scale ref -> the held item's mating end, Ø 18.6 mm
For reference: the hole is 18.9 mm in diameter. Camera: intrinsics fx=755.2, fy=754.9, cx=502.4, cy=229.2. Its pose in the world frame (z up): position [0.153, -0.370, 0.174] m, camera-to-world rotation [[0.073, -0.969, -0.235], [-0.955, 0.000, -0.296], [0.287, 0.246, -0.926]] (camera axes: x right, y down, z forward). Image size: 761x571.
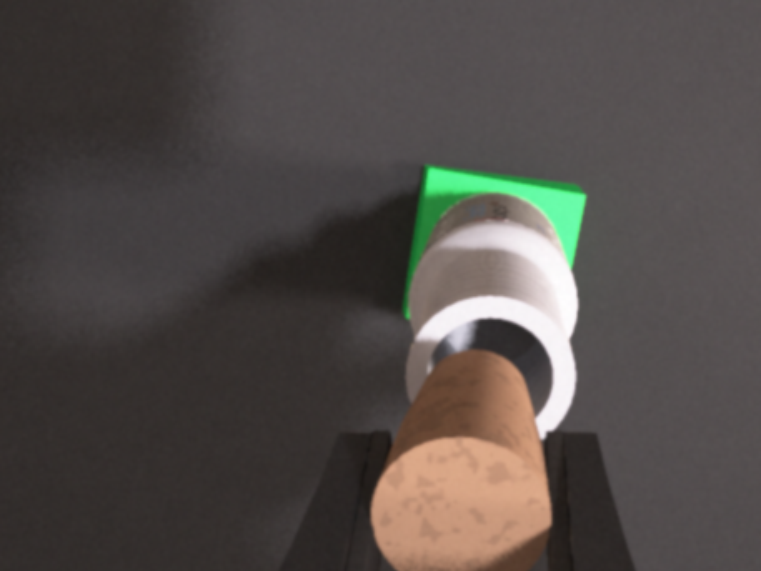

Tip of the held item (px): [475, 399]
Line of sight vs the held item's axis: 26.9 deg
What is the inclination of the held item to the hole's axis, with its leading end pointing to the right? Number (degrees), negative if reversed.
+1.1
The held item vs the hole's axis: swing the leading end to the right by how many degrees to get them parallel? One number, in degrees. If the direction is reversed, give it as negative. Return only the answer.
-1.1
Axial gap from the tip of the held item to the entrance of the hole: 2.9 mm
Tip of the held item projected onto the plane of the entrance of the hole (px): [475, 390]
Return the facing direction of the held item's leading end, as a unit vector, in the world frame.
[0.01, -0.30, -0.95]
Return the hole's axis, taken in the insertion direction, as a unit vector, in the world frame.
[-0.03, -0.29, -0.96]
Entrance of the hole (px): [490, 377]
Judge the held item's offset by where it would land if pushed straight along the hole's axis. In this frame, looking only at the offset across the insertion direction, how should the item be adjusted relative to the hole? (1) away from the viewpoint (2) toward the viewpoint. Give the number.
2
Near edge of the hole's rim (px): [493, 317]
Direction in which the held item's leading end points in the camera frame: [0.02, -0.24, 0.97]
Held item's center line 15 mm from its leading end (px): [468, 453]
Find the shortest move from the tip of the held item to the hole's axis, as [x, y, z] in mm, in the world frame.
[2.2, -2.0, 0.5]
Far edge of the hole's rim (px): [487, 436]
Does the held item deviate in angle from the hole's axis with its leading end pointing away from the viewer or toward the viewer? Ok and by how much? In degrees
2.2 deg toward
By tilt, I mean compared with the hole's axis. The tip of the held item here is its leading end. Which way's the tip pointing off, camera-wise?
Toward the camera.
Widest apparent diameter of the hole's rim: 127 px
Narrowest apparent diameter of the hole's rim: 118 px
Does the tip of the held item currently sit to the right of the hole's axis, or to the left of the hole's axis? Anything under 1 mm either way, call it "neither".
Left
